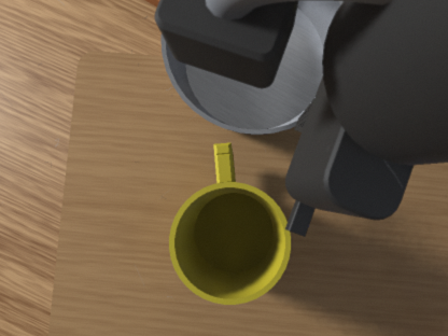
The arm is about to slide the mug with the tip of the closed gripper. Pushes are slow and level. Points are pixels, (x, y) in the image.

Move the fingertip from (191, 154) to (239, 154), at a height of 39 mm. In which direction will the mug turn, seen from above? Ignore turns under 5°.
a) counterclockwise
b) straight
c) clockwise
c
